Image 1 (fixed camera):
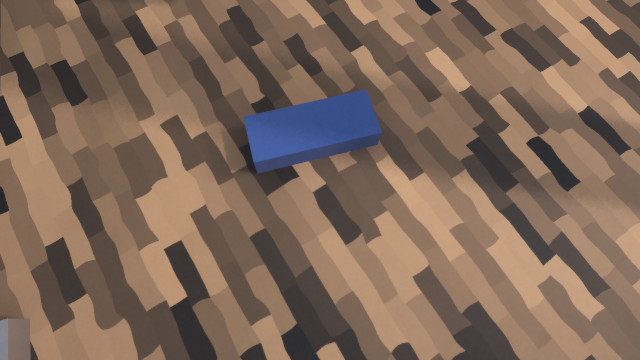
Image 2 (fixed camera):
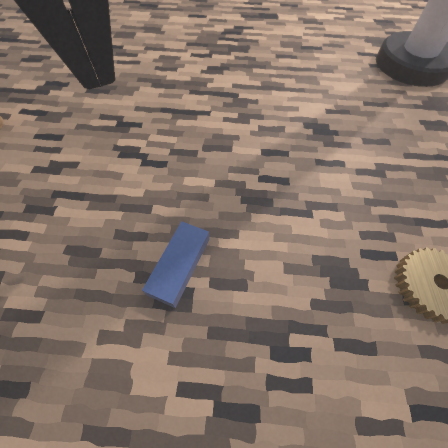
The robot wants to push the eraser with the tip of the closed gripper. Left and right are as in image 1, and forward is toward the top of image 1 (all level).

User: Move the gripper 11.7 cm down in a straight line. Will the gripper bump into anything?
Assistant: Yes
